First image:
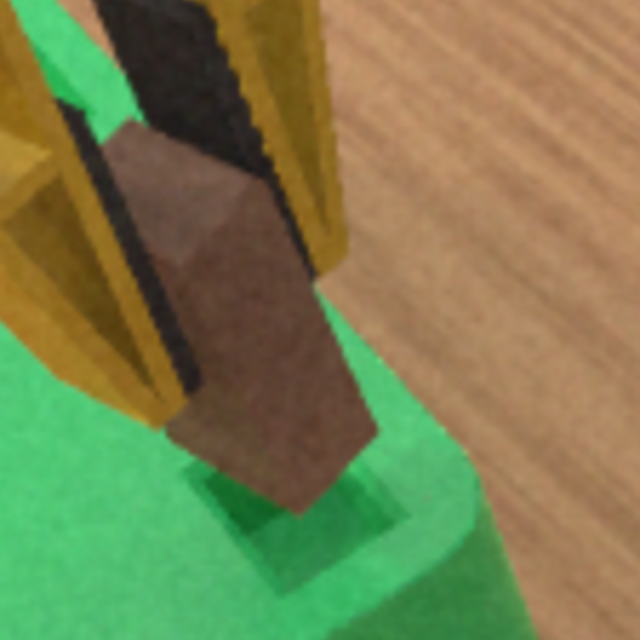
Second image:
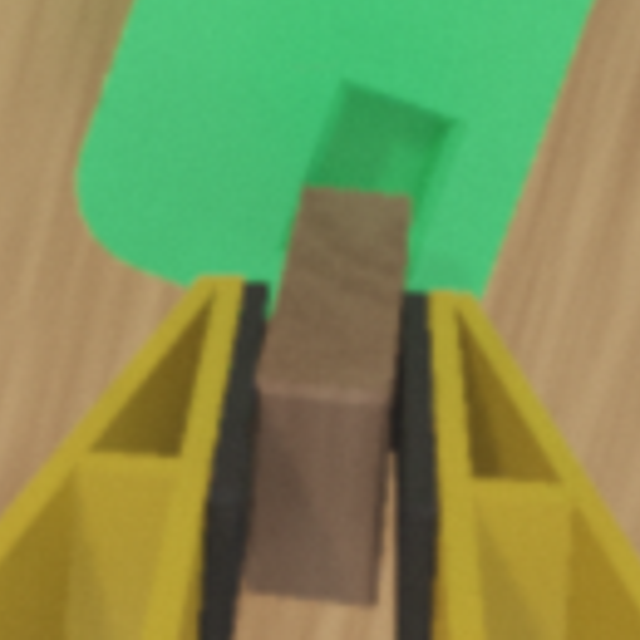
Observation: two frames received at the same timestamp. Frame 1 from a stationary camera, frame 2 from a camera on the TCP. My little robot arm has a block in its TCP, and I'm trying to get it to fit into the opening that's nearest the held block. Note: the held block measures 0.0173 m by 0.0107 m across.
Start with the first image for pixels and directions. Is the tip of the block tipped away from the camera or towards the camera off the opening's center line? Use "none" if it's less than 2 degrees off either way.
none
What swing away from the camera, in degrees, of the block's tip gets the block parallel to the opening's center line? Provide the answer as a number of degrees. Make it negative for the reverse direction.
-0.6
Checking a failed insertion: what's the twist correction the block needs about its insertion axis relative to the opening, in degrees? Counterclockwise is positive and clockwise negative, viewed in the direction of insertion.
-16.3°
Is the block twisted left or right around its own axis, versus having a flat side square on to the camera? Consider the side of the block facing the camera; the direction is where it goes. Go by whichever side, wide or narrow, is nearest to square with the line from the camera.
right
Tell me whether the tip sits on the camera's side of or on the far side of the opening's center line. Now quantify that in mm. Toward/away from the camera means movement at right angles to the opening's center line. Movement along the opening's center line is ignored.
3.5 mm to the camera's side
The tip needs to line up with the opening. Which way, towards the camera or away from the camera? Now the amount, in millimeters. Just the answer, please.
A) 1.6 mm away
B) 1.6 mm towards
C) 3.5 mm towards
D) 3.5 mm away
D
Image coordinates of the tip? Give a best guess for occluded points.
[276, 442]
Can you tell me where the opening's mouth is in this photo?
[292, 493]
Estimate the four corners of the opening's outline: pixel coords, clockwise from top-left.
[196, 471], [299, 407], [392, 516], [285, 583]
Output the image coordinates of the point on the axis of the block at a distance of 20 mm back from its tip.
[203, 292]
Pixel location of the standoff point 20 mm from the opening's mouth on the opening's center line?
[230, 343]
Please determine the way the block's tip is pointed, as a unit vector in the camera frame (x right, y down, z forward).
[0.30, 0.71, 0.64]
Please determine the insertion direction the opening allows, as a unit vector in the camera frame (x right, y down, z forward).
[0.26, 0.73, 0.63]
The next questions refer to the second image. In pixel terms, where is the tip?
[352, 273]
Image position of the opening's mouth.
[371, 190]
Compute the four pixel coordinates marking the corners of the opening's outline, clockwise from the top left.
[348, 92], [451, 130], [393, 288], [290, 250]
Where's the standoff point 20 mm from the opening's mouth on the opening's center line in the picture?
[364, 298]
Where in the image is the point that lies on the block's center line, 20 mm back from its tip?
[332, 396]
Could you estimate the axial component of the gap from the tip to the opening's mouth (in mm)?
10.1
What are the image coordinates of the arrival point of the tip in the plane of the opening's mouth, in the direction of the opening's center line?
[356, 220]
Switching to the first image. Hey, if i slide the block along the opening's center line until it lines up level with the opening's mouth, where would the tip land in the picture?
[307, 517]
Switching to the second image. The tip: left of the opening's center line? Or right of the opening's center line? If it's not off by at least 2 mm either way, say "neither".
neither
